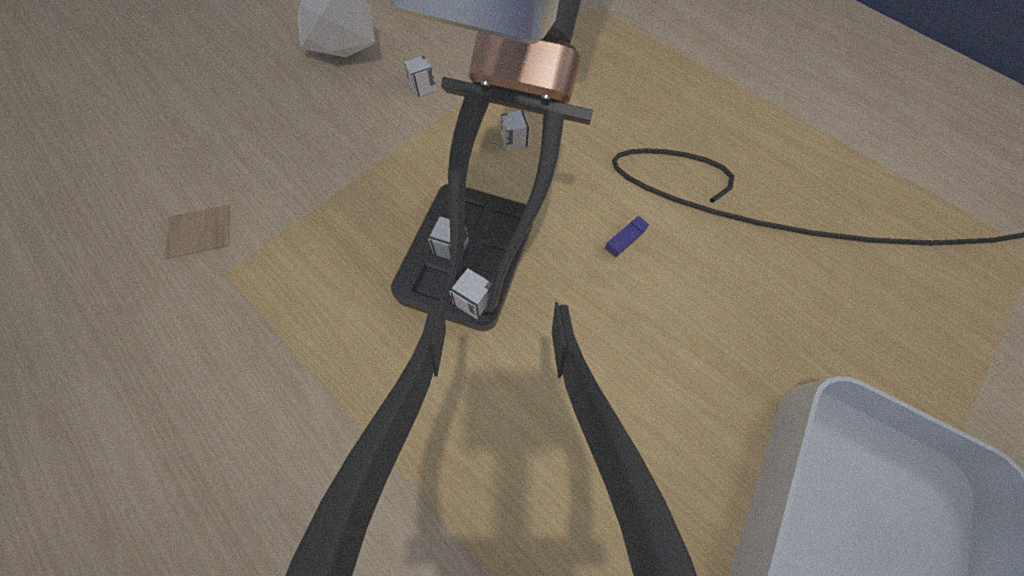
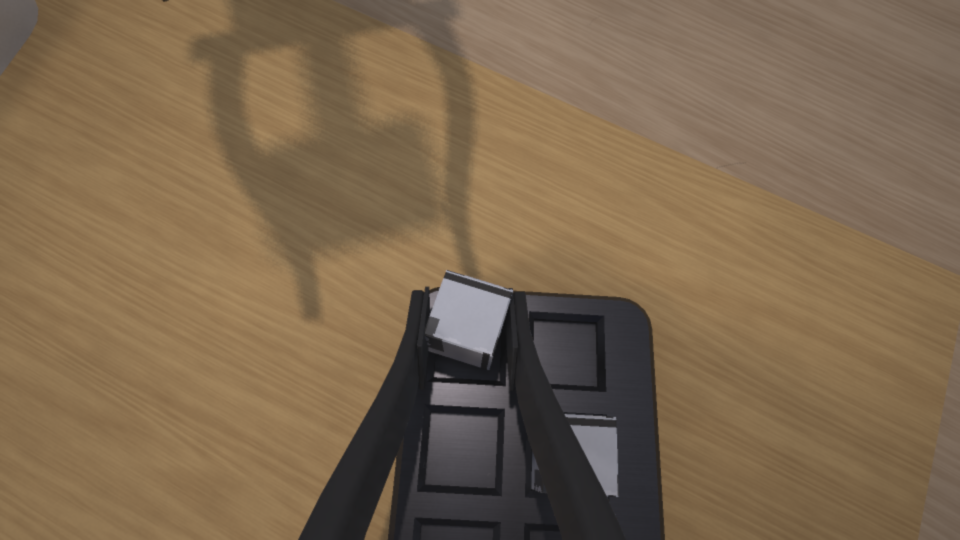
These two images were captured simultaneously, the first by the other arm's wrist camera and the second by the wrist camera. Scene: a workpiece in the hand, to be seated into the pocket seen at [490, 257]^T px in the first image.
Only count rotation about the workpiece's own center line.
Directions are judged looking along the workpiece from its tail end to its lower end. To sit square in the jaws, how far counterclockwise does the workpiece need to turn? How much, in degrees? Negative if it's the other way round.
17

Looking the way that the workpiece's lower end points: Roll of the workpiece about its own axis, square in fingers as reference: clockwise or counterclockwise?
clockwise

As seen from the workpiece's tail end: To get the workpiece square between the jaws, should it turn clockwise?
no

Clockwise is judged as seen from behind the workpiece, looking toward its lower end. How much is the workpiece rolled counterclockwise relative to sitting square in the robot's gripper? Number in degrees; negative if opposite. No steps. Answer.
-17
